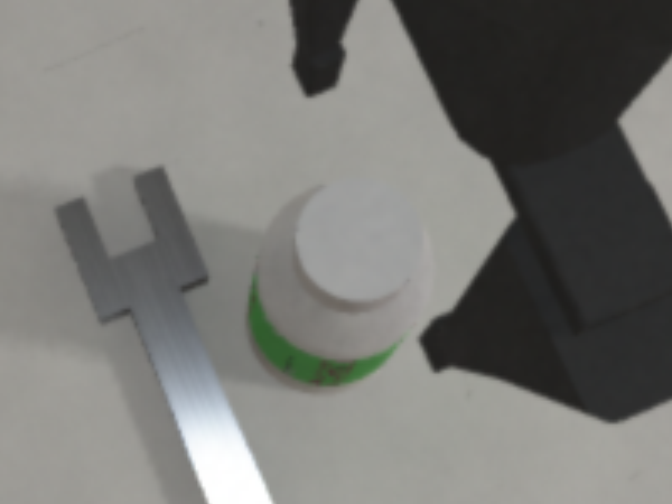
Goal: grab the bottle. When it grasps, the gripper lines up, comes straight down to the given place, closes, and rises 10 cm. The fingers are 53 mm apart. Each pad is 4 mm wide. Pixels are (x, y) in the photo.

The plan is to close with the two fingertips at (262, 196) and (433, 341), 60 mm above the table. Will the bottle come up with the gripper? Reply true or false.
true
